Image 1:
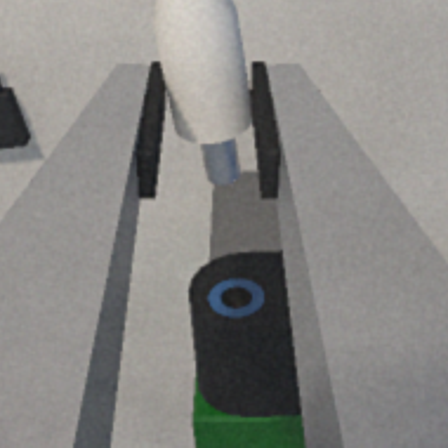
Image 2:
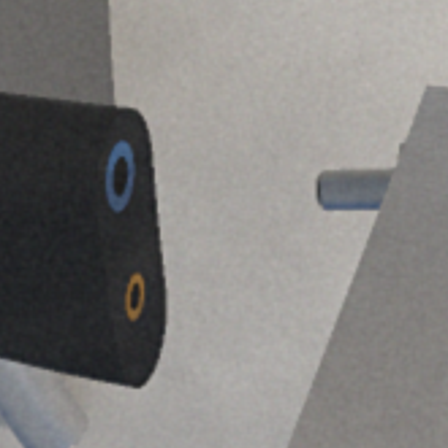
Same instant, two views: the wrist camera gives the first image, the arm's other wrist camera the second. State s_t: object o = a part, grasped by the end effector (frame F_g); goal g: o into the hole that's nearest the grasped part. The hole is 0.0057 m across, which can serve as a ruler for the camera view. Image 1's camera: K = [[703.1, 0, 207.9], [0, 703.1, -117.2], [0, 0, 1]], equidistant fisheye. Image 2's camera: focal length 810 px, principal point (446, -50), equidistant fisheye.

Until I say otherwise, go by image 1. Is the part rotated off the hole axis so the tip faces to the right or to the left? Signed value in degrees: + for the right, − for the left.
6.1
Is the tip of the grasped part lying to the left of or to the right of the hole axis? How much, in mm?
Left, 1.1 mm
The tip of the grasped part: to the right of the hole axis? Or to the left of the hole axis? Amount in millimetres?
Left, 1.1 mm
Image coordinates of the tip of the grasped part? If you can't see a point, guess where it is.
(224, 178)
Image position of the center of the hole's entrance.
(236, 297)
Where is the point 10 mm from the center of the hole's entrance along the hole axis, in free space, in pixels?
(234, 258)
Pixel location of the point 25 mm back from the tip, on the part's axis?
(199, 39)
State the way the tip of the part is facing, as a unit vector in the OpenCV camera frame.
[0.16, 0.96, 0.22]
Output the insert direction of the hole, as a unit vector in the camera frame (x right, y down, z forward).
[0.05, 0.97, 0.22]
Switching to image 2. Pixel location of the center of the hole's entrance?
(120, 176)
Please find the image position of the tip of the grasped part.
(318, 190)
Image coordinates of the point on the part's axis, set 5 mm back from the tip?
(356, 189)
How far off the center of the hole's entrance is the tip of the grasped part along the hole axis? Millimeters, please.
27.9 mm
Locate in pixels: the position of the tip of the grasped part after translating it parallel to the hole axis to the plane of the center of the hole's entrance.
(119, 169)
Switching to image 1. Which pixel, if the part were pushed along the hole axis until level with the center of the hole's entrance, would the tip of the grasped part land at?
(230, 297)
